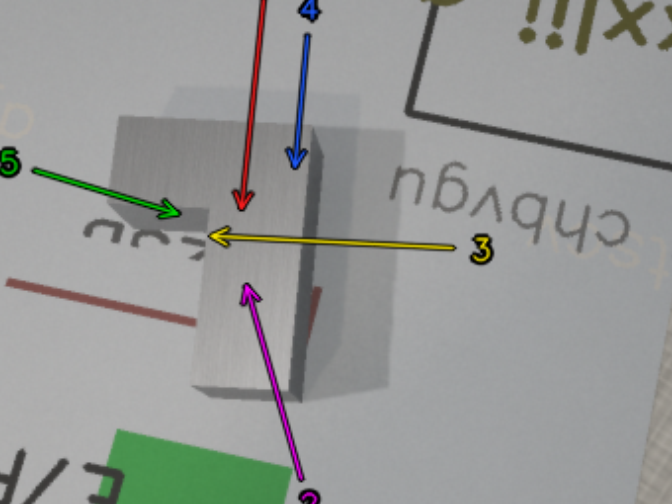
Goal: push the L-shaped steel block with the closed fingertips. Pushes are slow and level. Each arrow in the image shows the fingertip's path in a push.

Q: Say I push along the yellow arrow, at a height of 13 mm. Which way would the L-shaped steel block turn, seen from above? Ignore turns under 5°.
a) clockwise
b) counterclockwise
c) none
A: c

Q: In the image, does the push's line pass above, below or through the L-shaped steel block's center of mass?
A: Through it

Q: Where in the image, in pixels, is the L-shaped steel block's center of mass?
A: (237, 238)

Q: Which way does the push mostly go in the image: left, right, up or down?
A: left

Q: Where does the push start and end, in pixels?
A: From (453, 248) to (211, 236)
